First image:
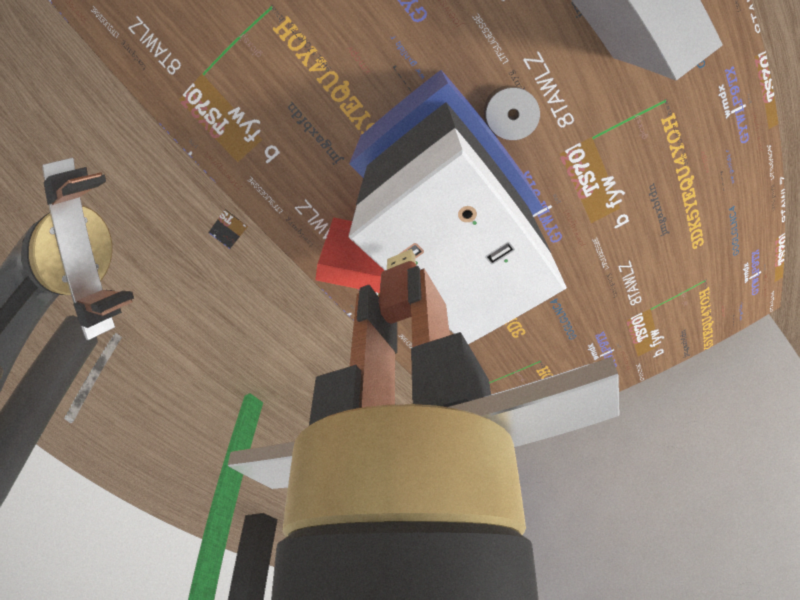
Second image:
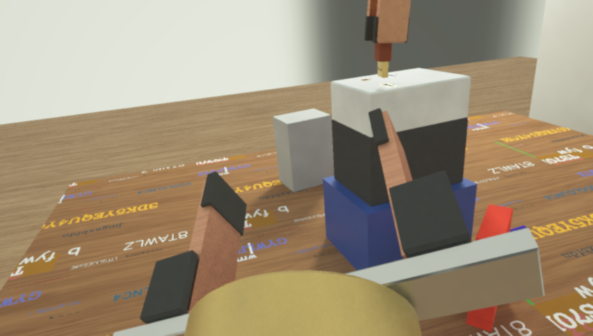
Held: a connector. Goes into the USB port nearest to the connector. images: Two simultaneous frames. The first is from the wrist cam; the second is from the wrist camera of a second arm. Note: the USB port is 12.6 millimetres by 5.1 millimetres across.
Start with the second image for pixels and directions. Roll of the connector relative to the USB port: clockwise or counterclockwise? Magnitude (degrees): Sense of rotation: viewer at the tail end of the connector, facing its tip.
clockwise, 15°
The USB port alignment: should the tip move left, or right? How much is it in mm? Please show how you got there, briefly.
Tip at [382, 76], USB port at [387, 85]
Gap along the axis ≈ 7.1 mm
Pushed straight in, it lands at [382, 86]
Its miss has a component of 5.3 px left
Scale that way ≈ 1.34 px/mm
Offset = 5.3 / 1.34 = 4.0 mm
Answer: right, 4.0 mm
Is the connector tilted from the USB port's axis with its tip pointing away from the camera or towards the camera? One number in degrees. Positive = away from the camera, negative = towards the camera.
-1
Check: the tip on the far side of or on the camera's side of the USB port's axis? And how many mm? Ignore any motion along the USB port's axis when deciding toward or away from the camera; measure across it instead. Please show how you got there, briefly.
The second image: tip at [382, 76], USB port at [387, 85]
The first image: tip at [401, 257], USB port at [408, 255]
Let g be the gap along the axis, d the offset away from the second image's camera, and s the offset to the right in the second image
s ≈ -3.9 mm
In the second image it looks 6.4 mm out along the axis: 0.98 g + 0.19 d = 6.4
In the first image it looks -3.1 mm across the axis (right is positive): 0.99 d + 0.14 s = -3.1
Solving: g = 7.0 mm, d = -2.6 mm
Answer: camera's side, 2.6 mm
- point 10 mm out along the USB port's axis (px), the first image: [408, 268]
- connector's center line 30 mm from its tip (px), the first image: [400, 301]
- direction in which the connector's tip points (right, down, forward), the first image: [0.02, -0.65, 0.76]
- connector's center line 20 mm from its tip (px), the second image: [382, 49]
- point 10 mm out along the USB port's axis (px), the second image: [388, 72]
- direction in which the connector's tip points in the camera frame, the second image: [0.07, 0.93, 0.36]
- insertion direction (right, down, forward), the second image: [0.08, 0.92, 0.37]
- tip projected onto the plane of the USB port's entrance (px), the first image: [401, 248]
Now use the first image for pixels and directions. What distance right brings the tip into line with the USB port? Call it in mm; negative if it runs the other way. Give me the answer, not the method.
3.1
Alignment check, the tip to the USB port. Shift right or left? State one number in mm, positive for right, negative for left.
3.1
